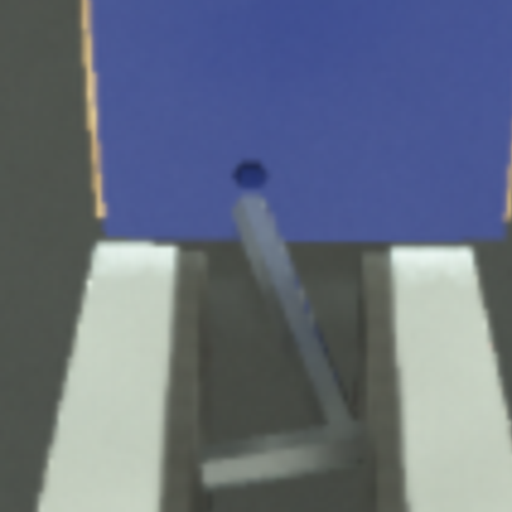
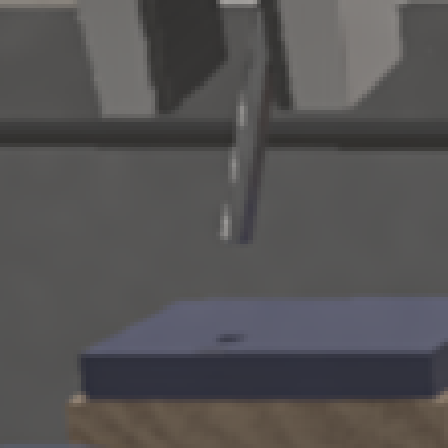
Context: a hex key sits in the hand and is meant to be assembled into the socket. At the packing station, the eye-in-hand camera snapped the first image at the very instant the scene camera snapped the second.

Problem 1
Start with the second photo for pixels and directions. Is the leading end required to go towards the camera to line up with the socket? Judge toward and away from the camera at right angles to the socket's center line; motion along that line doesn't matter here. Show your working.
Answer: The second photo: leading end at (236, 240), socket at (231, 338)
The first photo: leading end at (249, 207), socket at (250, 176)
Let g be the gap along the axis, d the offset away from the second photo's camera, and s the offset to the right in the second photo
s ≈ 1.7 mm
In the second photo it looks 11.5 mm out along the axis: 0.98 g + 0.18 d = 11.5
In the first photo it looks 3.1 mm out along the axis: 0.58 g - 0.74 d - 0.34 s = 3.1
Solving: g = 11.1 mm, d = 3.7 mm
=> Yes
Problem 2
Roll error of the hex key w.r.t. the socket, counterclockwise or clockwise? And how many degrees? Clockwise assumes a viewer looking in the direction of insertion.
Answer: Hard to tell from this view: probably between 22 degrees clockwise and 16 degrees counterclockwise. A closer look or another angle would help.
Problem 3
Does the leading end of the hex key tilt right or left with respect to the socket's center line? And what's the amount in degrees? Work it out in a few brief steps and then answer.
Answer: Leading end at (236, 240)
20 mm back along its center line: (260, 77)
If it were straight, that would be at (221, 73)
The difference has a component of 38.7 px right
At about 8.6 px/mm, that's 38.7 / 8.6 = 4.5 mm
Its back end leans asin(4.5 / 20) = 13° that way, so its leading end points left
=> Left, 13 degrees
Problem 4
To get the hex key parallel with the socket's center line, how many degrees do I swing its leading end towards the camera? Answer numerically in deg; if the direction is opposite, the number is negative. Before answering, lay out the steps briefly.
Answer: If it were straight, the hex key would be seen about 81° from end-on
It's seen about 75° from end-on
Its back end leans 81 - 75 = 6° towards the camera, so its leading end points away from the camera
=> 6
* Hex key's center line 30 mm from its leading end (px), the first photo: (333, 419)
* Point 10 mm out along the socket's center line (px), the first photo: (248, 233)
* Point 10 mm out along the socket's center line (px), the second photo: (223, 255)
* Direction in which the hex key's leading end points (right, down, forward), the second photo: [-0.11, 0.97, 0.23]
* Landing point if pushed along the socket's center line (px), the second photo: (245, 331)
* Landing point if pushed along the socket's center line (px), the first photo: (252, 144)
